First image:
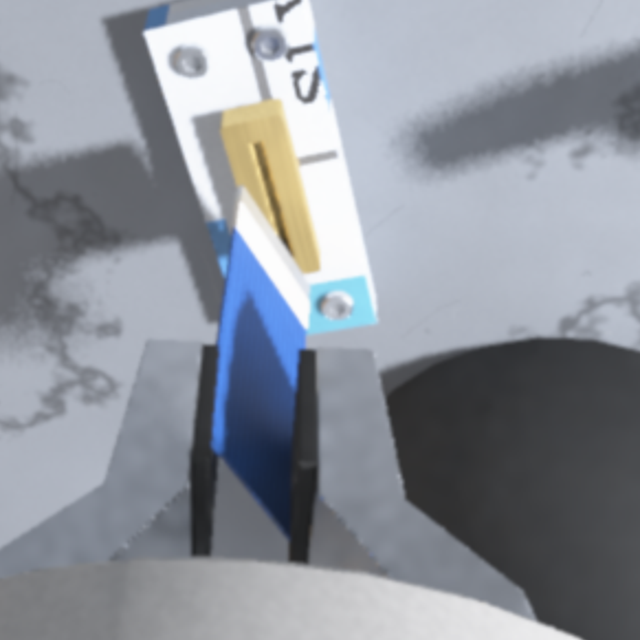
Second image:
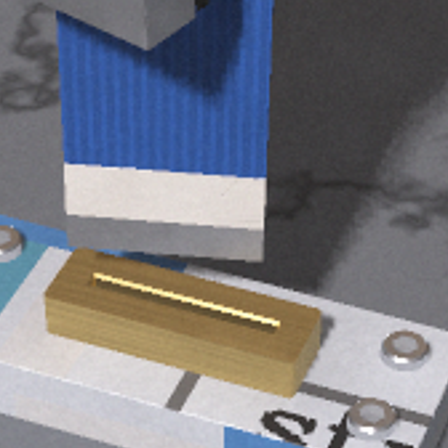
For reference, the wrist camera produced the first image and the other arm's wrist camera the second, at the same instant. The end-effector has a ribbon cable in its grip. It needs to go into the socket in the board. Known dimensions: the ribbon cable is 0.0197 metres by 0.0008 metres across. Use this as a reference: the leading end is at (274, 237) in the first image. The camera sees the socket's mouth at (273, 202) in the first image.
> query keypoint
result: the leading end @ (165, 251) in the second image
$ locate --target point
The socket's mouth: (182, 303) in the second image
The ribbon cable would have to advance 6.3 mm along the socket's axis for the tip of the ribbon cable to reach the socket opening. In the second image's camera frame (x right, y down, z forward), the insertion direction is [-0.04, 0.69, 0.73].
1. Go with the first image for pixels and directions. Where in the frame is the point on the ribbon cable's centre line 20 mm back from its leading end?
(266, 327)
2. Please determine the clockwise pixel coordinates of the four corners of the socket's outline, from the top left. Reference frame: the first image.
(251, 145), (261, 142), (292, 256), (283, 258)
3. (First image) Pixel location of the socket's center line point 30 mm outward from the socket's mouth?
(268, 334)
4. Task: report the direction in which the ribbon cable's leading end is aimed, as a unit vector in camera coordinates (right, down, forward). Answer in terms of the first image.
[0.13, -0.65, 0.75]
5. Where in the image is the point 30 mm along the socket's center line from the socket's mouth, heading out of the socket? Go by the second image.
(178, 56)
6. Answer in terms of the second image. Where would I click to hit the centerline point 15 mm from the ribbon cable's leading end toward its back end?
(164, 126)
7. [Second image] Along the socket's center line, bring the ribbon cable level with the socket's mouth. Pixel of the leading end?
(166, 298)
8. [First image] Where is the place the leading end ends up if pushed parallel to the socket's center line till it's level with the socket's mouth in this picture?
(275, 212)
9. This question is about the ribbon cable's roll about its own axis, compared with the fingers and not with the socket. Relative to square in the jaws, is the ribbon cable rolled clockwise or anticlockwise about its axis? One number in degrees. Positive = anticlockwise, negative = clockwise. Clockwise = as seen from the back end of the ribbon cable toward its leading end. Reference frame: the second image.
32
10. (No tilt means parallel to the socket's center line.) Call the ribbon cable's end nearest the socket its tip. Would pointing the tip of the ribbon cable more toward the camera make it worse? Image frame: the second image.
Yes
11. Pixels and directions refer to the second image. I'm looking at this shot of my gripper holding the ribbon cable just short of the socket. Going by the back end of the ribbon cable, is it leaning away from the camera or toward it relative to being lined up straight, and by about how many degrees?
Away from the camera, 2°
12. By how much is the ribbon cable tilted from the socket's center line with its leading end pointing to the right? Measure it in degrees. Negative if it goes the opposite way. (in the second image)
-1
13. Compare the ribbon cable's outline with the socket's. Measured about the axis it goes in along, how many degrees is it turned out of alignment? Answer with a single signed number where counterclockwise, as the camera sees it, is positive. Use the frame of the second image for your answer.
+16 degrees
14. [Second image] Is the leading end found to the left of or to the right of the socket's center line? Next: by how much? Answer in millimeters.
1.6 mm left
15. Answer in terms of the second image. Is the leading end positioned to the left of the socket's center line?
yes
